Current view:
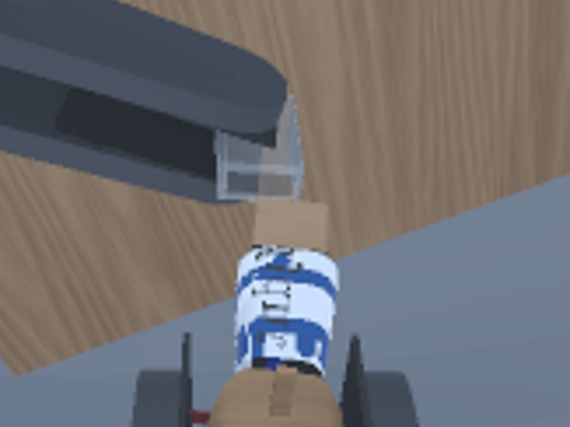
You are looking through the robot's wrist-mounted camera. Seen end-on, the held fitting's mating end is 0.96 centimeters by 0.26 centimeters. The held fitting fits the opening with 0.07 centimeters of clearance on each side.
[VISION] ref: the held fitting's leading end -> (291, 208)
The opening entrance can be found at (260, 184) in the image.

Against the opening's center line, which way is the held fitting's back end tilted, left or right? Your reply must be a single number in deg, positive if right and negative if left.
-7
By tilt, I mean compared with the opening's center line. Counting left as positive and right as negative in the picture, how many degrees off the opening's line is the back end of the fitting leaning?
7°
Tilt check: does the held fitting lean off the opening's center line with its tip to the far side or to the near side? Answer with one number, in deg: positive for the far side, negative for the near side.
-1
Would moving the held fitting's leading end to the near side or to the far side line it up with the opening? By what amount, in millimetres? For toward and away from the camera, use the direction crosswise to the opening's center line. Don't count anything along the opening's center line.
9.1 mm to the far side
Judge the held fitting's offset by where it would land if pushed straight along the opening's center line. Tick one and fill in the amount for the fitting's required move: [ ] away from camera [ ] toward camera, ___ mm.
Away from camera, 9.1 mm
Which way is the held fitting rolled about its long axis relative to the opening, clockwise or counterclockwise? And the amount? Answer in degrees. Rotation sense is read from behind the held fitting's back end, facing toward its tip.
1° counterclockwise
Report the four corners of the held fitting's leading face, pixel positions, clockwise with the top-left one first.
(259, 197), (326, 203), (323, 219), (258, 212)
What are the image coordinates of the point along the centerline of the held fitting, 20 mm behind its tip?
(284, 309)
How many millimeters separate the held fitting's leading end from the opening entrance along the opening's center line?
20.7 mm
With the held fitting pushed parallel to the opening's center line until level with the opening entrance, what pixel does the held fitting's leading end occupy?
(281, 128)
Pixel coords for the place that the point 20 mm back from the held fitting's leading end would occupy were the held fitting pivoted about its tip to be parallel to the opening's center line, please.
(304, 304)
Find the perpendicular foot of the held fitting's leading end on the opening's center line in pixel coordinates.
(268, 265)
